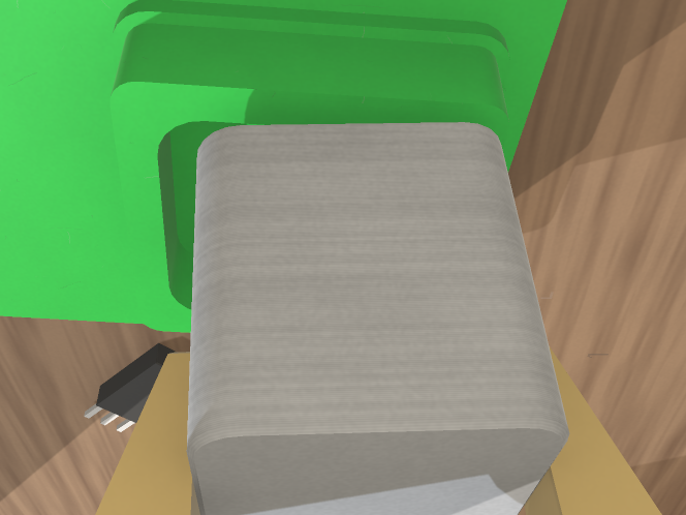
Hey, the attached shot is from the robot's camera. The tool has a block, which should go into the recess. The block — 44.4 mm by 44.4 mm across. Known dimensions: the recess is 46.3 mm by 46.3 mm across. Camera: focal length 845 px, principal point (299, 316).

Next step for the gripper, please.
Tilt the block's rear end 3° to the left and 5° nearer to the camera, pivoting on its leading end. Roll it 2° clockwise, as seen from its rear end. Shift the block 7.0 mm to the left and 6.5 mm further from the camera. Then guide it straight in.
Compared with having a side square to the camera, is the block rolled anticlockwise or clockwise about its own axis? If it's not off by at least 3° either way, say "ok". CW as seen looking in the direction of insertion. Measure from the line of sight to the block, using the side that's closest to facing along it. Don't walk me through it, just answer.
clockwise
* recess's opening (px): (300, 235)
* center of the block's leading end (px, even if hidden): (342, 221)
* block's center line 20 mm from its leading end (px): (351, 325)
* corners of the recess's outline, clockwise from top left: (153, 117), (464, 137), (412, 325), (171, 312)
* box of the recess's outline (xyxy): [153, 117, 464, 325]
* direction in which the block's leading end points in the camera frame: [-0.04, -0.84, 0.55]
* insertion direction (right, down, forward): [0.02, -0.79, 0.62]
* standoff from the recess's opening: 3.1 mm
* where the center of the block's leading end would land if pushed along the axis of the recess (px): (342, 207)
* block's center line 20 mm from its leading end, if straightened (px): (343, 318)
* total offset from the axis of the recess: 9.6 mm
